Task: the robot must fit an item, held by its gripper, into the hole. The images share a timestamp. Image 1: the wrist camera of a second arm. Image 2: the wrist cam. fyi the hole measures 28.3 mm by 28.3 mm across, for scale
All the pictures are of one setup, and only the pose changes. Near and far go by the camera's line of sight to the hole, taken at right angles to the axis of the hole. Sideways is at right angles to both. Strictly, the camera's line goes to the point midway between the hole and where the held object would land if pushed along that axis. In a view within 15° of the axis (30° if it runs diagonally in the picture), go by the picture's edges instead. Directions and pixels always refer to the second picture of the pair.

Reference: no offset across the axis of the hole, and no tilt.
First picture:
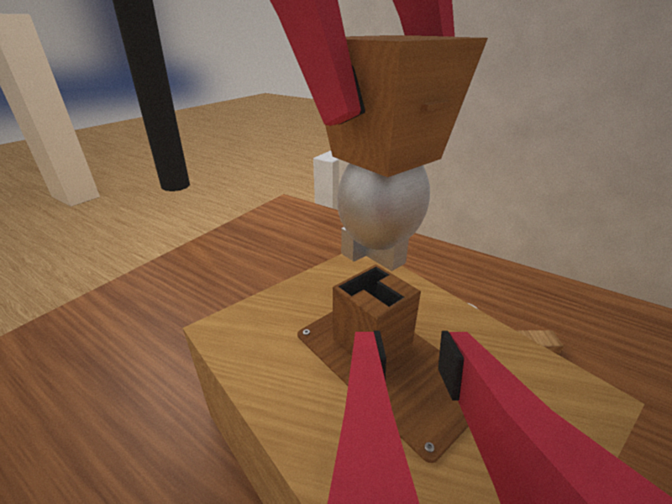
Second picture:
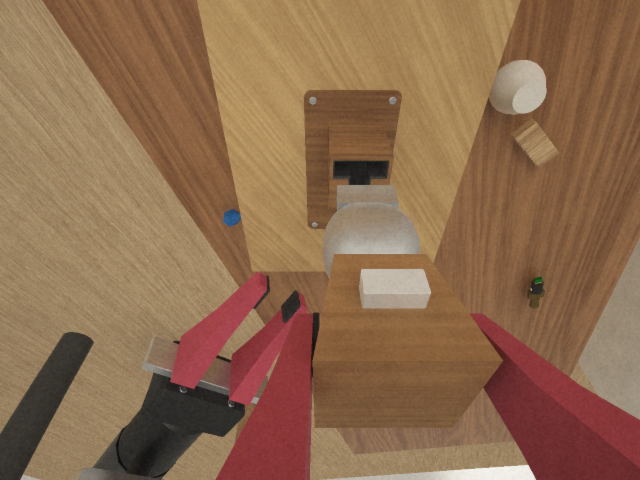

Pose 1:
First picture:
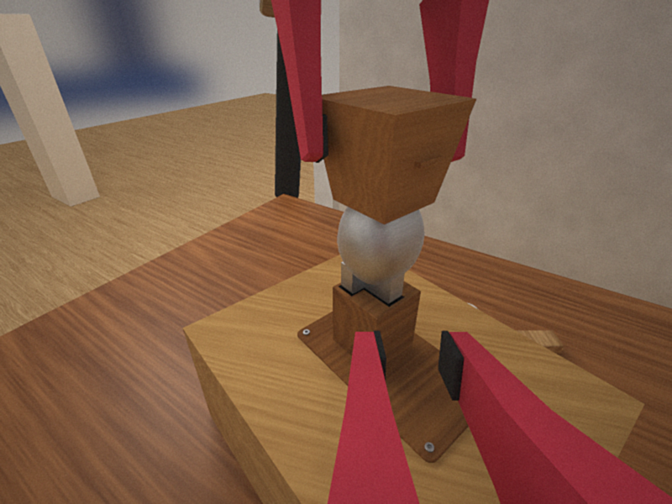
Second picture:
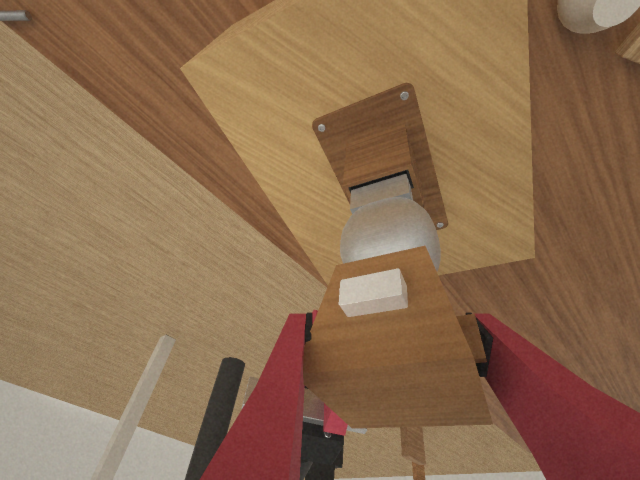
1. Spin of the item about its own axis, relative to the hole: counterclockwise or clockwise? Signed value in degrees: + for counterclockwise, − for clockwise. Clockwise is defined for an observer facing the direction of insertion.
0
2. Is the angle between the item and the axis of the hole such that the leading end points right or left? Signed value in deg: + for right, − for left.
0
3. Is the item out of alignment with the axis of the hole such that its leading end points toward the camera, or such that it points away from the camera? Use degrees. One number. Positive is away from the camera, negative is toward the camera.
0
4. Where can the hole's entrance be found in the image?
[386, 201]
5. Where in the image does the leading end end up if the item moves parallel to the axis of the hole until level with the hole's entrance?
[386, 201]
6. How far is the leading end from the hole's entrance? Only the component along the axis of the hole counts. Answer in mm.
0 mm

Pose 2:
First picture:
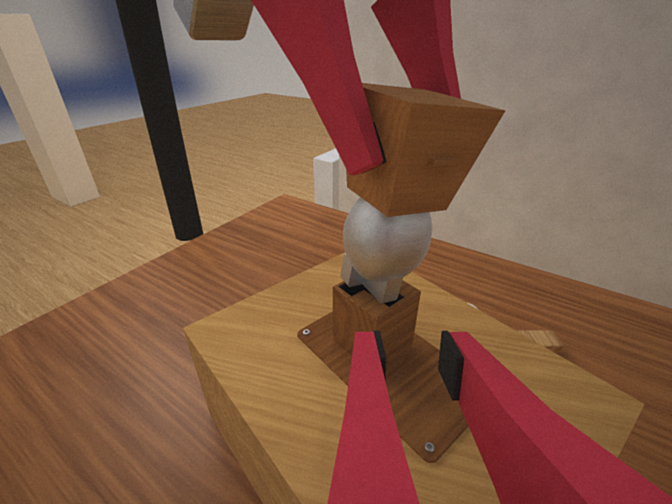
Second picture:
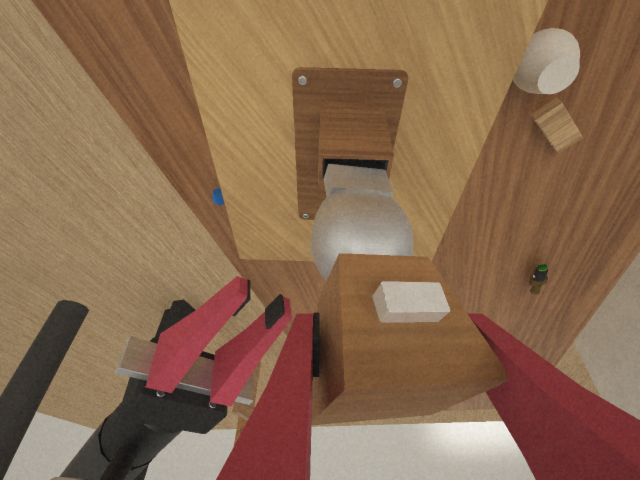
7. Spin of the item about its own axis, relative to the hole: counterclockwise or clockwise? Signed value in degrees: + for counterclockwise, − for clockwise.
-11
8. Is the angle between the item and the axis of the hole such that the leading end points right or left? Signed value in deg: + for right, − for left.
-7
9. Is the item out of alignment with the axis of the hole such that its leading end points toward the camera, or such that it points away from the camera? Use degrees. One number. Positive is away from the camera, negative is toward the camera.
-5
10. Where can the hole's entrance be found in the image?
[352, 184]
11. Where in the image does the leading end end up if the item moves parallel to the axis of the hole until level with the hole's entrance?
[348, 185]
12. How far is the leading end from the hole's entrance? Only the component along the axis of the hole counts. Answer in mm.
2 mm

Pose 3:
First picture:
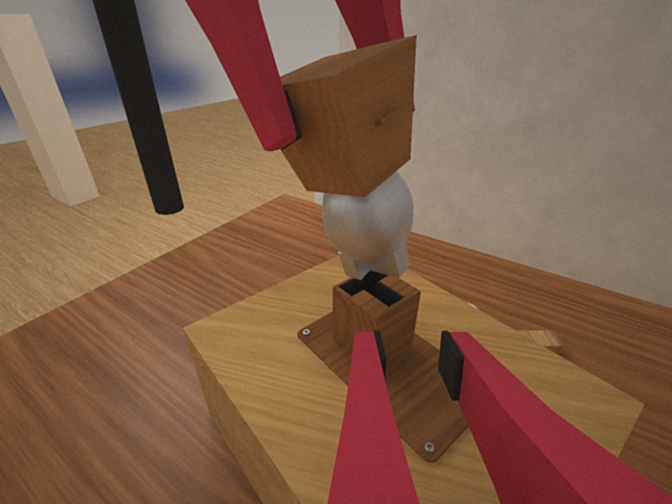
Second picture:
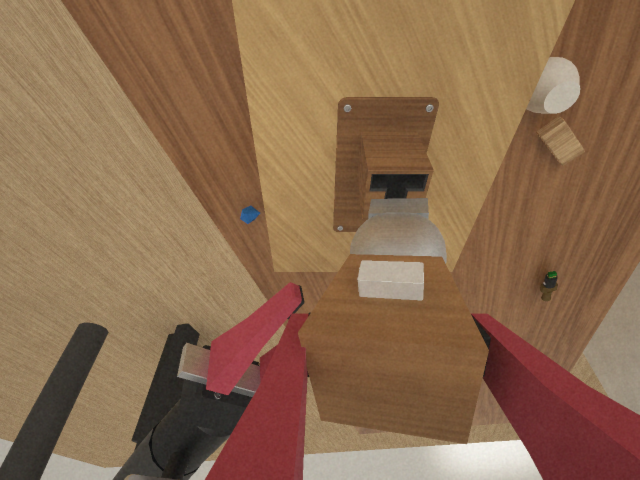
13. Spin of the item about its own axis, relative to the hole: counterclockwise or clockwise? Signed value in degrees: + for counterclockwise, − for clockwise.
9
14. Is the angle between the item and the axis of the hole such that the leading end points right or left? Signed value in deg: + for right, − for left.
9
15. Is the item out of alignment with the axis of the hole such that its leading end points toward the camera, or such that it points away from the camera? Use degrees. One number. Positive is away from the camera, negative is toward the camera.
13
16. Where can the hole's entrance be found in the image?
[395, 196]
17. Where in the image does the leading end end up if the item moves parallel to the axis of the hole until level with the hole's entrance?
[394, 201]
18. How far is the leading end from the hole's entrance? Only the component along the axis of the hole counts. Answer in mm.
16 mm

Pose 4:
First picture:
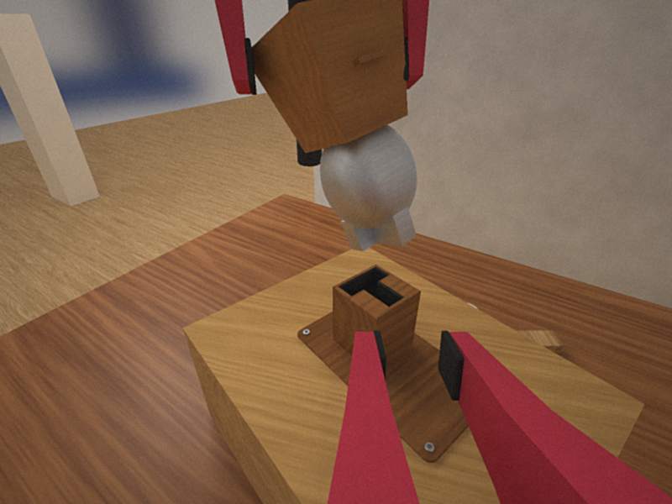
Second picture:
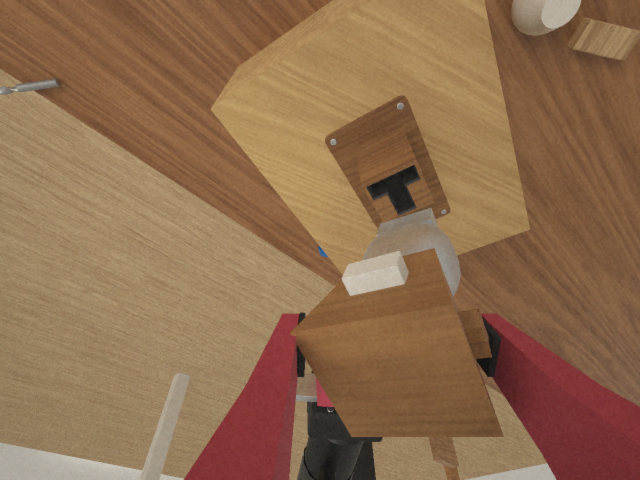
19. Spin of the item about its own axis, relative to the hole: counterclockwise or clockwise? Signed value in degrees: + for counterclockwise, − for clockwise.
-1
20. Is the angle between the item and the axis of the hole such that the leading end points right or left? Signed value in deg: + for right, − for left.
11
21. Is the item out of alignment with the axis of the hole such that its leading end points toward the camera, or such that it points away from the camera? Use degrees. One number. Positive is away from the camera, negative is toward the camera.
20
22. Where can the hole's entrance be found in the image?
[398, 194]
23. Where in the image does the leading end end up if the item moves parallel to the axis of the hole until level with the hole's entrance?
[402, 201]
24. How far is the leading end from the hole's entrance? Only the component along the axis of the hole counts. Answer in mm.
34 mm

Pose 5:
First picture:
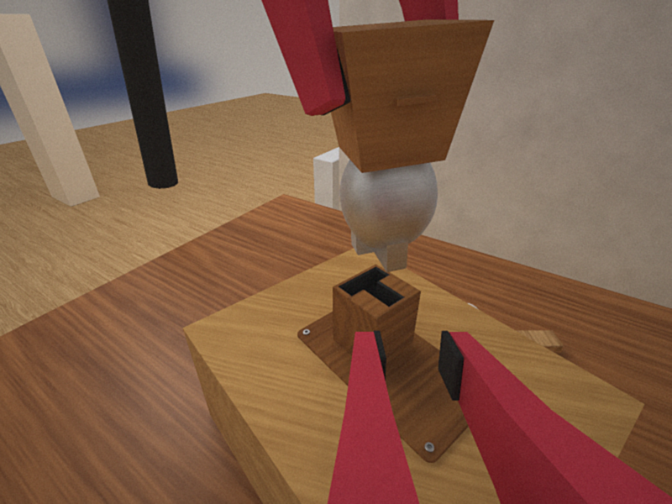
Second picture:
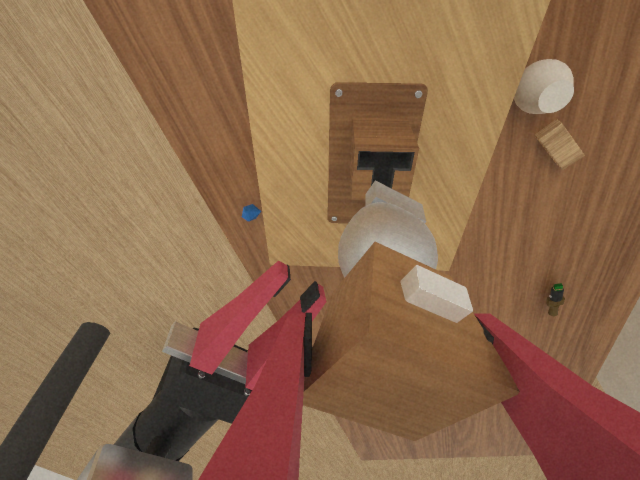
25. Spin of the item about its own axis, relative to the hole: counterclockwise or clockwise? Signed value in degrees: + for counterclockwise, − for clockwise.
-26
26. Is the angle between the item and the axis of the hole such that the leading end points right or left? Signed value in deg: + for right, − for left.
3
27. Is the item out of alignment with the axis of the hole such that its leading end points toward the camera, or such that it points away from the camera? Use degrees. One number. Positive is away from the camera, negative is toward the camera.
2
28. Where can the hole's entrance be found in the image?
[383, 176]
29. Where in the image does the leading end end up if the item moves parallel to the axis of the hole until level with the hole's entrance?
[379, 185]
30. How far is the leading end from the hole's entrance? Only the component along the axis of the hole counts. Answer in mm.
25 mm
